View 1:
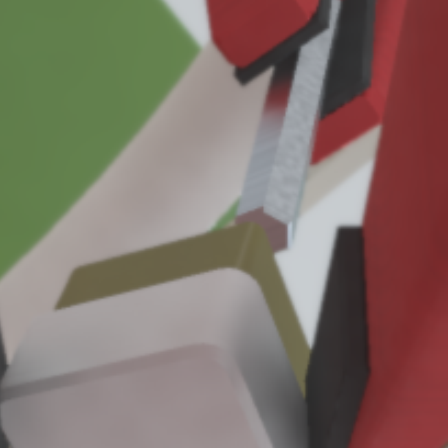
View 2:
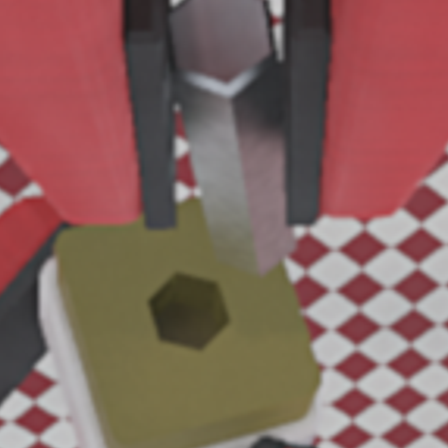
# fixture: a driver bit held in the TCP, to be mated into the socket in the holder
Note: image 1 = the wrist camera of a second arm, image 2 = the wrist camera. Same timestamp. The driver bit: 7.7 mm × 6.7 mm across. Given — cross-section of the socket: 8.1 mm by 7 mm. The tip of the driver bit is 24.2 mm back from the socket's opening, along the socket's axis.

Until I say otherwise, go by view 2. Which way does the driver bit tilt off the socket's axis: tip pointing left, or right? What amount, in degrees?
right, 6.4°

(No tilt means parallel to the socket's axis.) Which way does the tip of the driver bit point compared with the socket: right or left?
Right

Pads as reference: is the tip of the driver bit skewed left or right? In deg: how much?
right, 2.8°

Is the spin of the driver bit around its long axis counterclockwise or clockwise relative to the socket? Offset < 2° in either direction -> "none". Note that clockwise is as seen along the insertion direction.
clockwise

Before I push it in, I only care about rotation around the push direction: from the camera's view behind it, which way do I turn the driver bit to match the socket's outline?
Counterclockwise

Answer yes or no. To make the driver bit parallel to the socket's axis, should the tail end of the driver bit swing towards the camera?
no

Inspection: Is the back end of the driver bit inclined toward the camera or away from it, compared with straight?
The back end is inclined 6.4° toward the camera.
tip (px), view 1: (263, 234)
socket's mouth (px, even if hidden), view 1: (196, 329)
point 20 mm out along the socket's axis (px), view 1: (231, 231)
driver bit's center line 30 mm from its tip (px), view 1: (298, 83)
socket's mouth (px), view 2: (188, 311)
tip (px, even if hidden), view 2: (253, 233)
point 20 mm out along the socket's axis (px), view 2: (202, 239)
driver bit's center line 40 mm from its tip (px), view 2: (226, 71)
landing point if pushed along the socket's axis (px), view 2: (230, 320)
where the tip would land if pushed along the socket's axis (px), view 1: (225, 352)
